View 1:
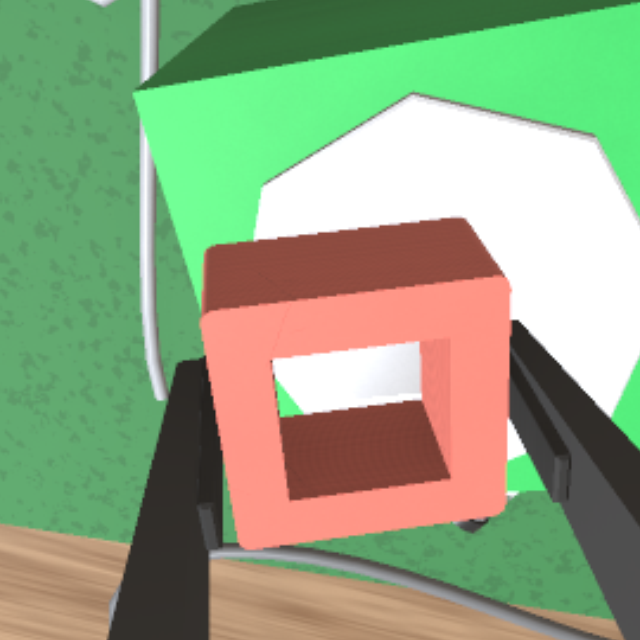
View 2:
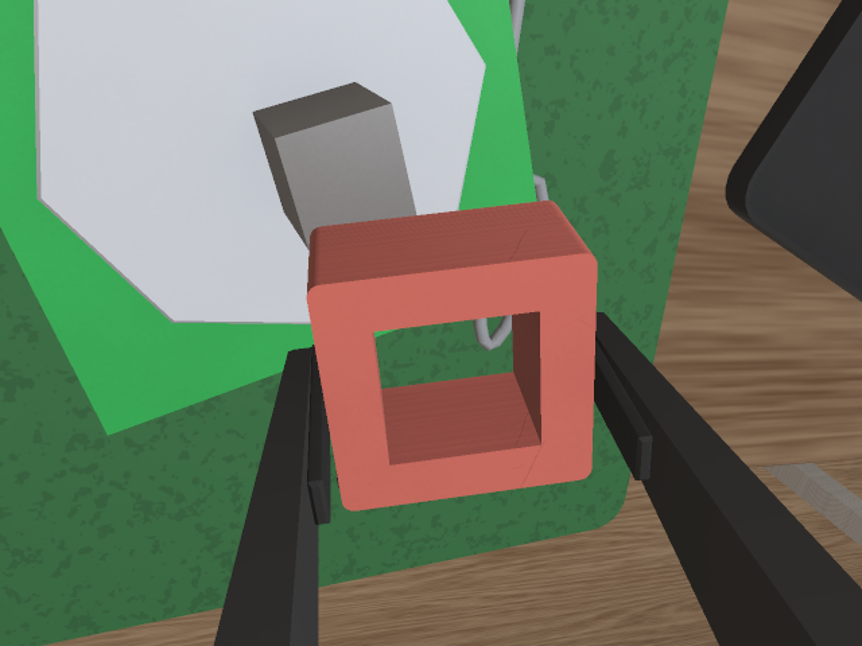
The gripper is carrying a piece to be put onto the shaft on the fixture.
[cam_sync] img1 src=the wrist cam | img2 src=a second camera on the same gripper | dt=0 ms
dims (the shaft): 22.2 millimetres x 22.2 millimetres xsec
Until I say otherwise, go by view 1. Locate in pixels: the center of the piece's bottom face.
[346, 346]

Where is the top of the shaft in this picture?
[399, 347]

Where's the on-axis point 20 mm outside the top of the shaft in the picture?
[392, 408]

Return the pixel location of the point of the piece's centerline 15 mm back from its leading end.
[359, 398]

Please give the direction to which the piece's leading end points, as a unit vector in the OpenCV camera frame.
[-0.11, -0.48, 0.87]

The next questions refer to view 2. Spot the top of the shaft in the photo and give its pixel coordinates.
[349, 178]

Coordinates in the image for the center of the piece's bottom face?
[443, 322]

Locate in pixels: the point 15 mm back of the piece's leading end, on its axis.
[455, 369]

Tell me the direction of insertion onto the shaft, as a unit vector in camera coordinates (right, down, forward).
[-0.35, -0.41, 0.84]

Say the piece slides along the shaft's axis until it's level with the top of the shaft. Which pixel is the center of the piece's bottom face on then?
[390, 262]

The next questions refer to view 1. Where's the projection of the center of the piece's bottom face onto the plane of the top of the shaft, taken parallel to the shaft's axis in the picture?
[364, 263]

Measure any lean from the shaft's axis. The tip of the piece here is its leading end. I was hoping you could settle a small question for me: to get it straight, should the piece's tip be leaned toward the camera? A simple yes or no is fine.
Yes

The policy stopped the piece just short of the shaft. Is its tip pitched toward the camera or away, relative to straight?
Its tip is pitched away from the camera.

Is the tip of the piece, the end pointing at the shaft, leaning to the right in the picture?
No

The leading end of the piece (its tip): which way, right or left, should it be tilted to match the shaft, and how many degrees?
Right, 13.6°

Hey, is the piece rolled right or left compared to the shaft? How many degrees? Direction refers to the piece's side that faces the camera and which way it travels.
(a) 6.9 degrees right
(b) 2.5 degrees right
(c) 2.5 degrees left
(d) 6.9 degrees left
a

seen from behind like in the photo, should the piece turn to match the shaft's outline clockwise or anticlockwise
anticlockwise

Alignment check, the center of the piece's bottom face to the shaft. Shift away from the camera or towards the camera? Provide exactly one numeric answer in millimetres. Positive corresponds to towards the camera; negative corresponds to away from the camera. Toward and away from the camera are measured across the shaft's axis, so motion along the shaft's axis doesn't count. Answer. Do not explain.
-16.9
